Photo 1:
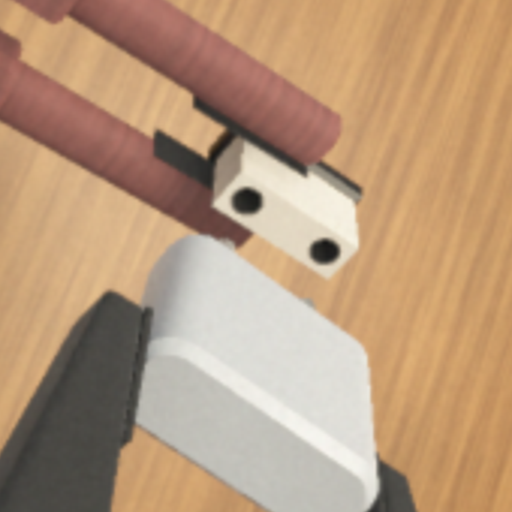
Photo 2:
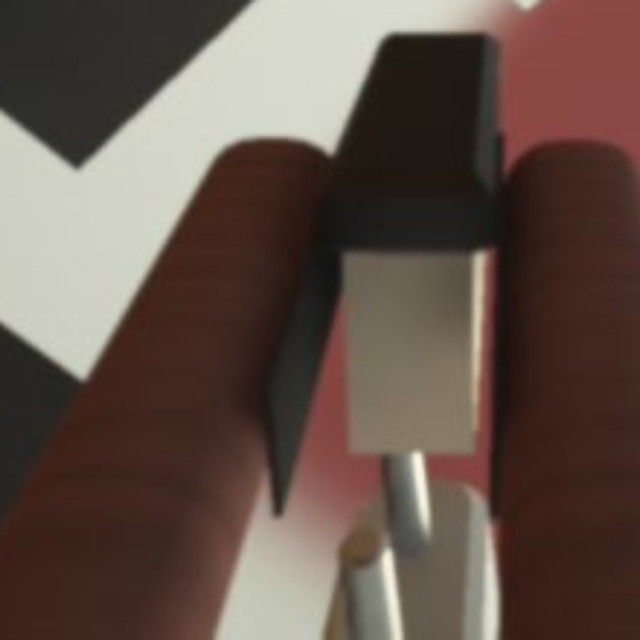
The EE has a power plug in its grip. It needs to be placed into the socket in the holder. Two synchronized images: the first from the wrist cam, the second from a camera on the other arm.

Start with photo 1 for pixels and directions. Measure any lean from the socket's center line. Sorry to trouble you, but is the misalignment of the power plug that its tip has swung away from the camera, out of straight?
Yes
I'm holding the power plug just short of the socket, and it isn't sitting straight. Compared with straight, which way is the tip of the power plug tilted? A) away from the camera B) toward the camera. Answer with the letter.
A
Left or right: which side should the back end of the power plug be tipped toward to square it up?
Right
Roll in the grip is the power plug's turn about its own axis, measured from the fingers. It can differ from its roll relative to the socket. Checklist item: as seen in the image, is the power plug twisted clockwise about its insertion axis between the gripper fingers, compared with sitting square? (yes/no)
No
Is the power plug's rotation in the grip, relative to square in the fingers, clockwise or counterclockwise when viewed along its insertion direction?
Counterclockwise
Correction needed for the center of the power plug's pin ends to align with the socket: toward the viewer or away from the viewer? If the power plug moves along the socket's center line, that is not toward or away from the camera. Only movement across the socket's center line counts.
toward
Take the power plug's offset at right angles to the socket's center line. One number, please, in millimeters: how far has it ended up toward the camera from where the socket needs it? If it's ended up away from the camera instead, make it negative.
-2.7 mm
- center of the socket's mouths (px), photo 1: (286, 227)
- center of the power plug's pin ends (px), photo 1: (264, 277)
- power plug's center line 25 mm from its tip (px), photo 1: (257, 345)
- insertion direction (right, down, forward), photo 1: [-0.01, -0.54, 0.84]
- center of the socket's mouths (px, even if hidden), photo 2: (428, 330)
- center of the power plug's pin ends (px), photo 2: (379, 463)
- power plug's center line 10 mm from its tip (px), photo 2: (392, 561)
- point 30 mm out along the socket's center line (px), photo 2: (431, 593)
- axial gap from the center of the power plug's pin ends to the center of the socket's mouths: 13.1 mm
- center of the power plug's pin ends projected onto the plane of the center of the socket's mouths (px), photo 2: (376, 341)
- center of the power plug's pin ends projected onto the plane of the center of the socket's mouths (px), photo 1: (265, 238)
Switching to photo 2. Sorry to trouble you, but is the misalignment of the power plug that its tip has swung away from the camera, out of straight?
Yes
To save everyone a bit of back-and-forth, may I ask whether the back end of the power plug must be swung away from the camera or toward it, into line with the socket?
Away
